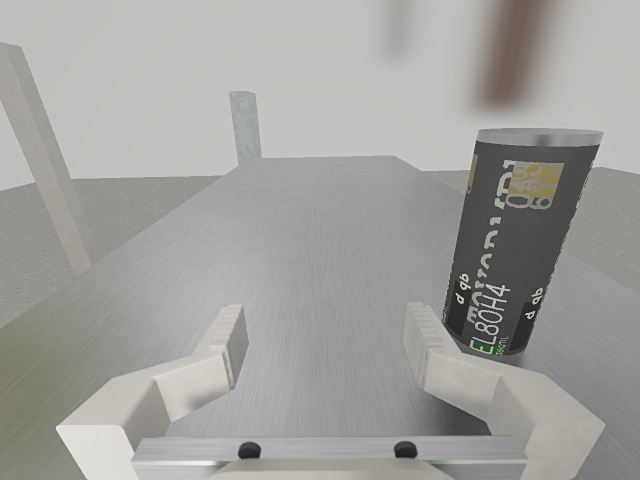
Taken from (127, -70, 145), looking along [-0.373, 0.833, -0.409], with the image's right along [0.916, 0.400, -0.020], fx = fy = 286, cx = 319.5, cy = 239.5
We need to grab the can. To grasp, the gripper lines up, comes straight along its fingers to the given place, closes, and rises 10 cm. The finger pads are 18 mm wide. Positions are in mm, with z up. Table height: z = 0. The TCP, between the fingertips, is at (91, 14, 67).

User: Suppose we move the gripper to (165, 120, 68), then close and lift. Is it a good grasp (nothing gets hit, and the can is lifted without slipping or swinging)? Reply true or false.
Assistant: true

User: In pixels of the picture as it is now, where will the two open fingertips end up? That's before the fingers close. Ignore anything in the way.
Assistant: (449, 245) and (554, 244)

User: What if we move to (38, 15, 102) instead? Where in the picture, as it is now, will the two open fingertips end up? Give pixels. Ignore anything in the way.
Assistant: (136, 227) and (285, 224)

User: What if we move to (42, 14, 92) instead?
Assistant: (145, 250) and (292, 248)

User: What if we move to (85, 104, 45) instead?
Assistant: (320, 266) and (411, 265)

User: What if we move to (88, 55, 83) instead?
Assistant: (285, 247) and (413, 245)
